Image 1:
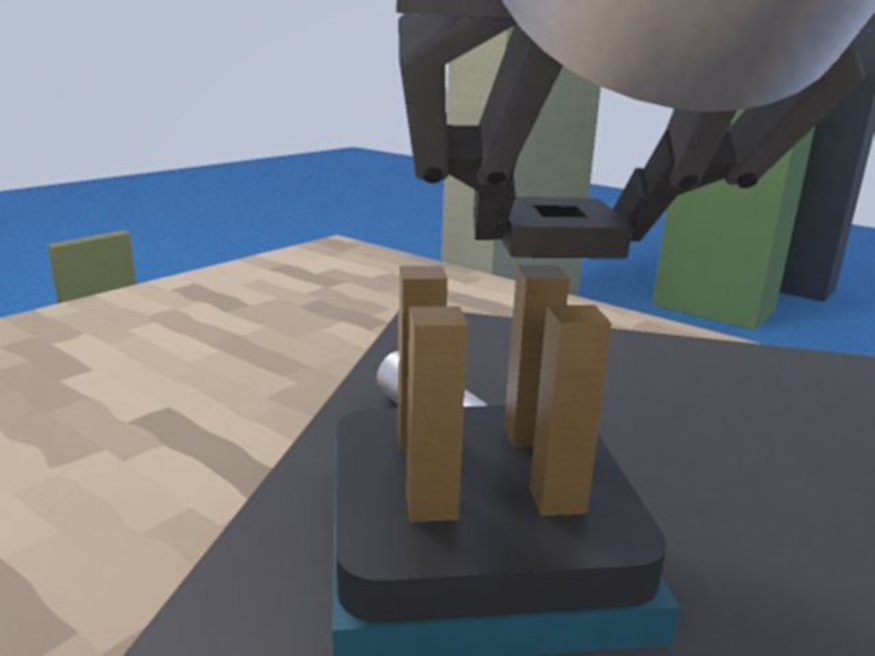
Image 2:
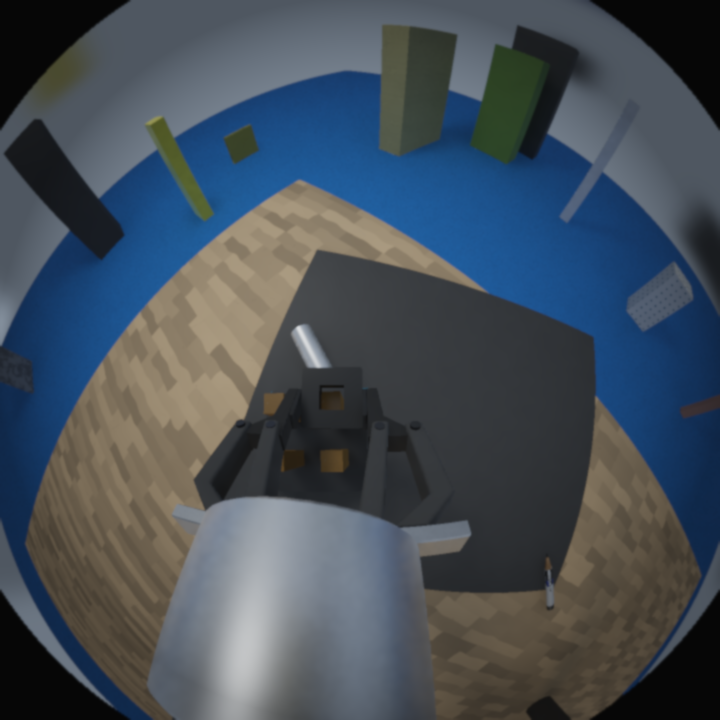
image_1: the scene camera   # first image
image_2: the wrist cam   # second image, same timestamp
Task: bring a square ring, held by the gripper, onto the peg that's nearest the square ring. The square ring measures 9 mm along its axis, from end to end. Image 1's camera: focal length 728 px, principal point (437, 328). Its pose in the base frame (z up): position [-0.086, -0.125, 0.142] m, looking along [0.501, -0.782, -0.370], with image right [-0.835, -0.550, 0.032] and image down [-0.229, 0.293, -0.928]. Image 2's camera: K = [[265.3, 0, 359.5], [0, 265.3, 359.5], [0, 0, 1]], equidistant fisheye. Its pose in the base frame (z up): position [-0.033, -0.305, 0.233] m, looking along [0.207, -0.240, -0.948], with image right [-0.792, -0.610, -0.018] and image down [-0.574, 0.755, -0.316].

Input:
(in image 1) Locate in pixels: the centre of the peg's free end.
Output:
(542, 271)

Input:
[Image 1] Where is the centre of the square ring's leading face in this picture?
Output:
(556, 240)

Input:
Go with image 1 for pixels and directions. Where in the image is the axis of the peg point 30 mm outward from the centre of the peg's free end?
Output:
(551, 167)

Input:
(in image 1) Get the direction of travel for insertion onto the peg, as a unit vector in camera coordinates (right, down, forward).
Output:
[-0.03, 0.93, 0.37]

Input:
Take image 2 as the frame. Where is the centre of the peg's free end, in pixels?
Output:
(329, 401)

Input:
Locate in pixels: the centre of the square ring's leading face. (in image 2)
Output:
(333, 399)

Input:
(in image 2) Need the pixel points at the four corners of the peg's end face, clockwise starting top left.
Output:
(319, 391), (340, 390), (340, 412), (319, 412)

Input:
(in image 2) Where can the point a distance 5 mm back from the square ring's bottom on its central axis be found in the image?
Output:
(332, 398)

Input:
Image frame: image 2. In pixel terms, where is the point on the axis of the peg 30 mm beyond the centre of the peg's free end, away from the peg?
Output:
(321, 391)

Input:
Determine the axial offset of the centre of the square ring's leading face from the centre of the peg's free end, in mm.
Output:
9 mm

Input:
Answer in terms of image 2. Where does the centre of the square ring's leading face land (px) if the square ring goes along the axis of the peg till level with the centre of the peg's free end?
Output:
(335, 402)

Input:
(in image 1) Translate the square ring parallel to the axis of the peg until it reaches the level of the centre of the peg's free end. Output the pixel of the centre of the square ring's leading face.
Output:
(553, 271)

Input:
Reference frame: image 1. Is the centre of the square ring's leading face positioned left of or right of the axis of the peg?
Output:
right

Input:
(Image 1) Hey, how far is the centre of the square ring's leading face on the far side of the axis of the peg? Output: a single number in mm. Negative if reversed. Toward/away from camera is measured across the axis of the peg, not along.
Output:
+1

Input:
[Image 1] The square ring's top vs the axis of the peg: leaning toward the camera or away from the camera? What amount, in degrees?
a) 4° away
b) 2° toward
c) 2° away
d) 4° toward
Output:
b

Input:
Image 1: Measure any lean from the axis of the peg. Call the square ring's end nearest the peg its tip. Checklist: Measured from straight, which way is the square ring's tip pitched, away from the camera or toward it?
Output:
The tip is pitched 2° away from the camera.

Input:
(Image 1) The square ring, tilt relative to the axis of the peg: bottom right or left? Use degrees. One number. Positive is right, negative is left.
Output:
-1
